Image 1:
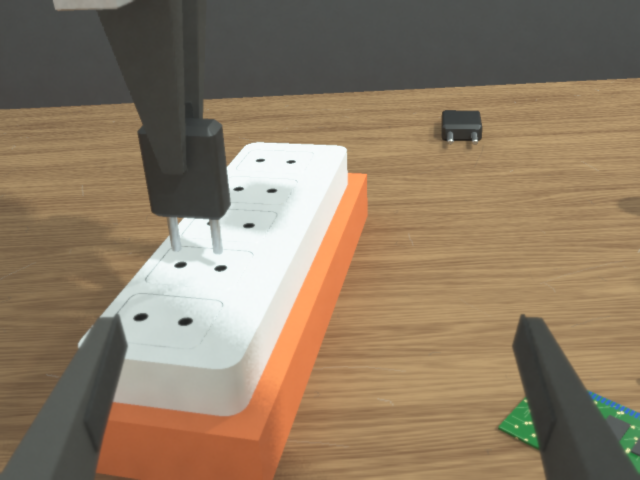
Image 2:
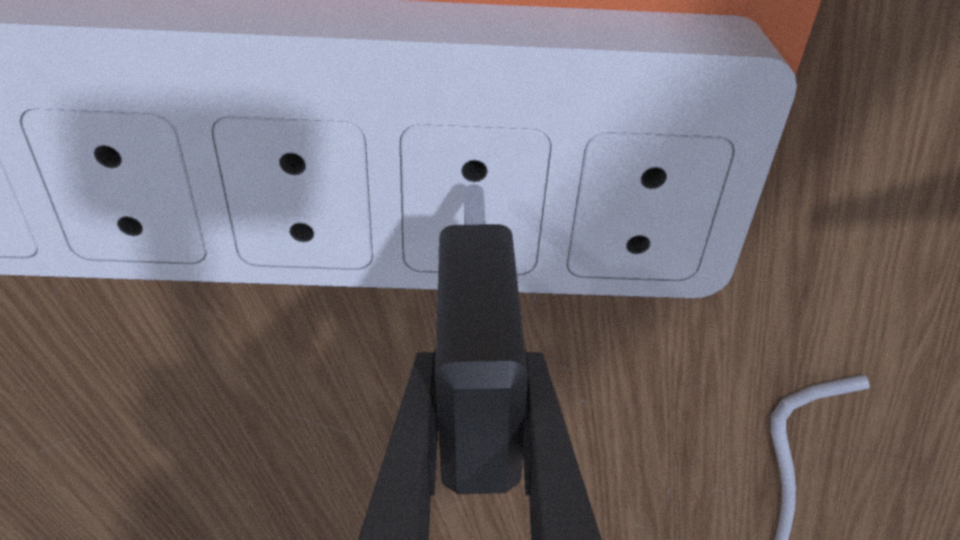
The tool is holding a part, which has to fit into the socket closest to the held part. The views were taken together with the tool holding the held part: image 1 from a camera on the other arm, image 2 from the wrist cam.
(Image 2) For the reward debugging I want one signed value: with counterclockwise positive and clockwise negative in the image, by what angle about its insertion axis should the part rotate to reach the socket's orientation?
-3°
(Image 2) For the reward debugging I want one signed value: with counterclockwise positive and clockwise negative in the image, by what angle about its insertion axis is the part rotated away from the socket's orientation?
3°
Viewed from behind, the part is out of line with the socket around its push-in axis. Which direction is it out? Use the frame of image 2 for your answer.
Counterclockwise
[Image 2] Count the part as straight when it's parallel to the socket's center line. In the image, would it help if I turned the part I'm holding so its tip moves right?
Yes
